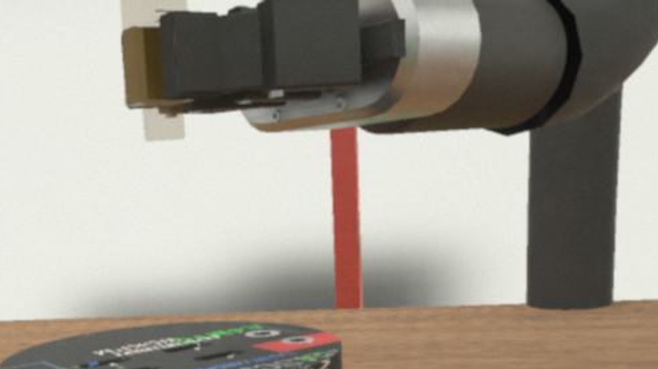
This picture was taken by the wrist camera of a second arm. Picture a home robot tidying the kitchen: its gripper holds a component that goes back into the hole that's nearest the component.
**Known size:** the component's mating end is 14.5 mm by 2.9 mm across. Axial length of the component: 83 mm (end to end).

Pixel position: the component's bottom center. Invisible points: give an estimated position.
(165, 140)

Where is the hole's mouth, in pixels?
(187, 347)

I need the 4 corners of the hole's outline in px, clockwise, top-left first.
(162, 350), (203, 342), (211, 344), (169, 352)

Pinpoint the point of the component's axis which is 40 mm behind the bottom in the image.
(154, 11)

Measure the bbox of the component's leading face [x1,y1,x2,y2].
[145, 138, 185, 141]

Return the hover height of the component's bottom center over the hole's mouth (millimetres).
68.6 mm

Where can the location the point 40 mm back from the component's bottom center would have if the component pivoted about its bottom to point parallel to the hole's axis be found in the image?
(156, 10)

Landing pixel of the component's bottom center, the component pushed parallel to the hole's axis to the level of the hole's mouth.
(180, 346)

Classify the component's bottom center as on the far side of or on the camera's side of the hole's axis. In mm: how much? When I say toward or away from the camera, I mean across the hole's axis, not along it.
Hard to tell from this view: somewhere between 0.0 mm and 10.0 mm to the far side. A closer look or another angle would help.

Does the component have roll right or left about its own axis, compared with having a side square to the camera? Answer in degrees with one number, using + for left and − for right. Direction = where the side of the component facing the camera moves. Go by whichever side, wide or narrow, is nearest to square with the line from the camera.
-32

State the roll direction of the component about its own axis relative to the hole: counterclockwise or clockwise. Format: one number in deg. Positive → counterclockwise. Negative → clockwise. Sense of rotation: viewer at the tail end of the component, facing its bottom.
+2

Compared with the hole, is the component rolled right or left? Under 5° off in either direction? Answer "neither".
neither
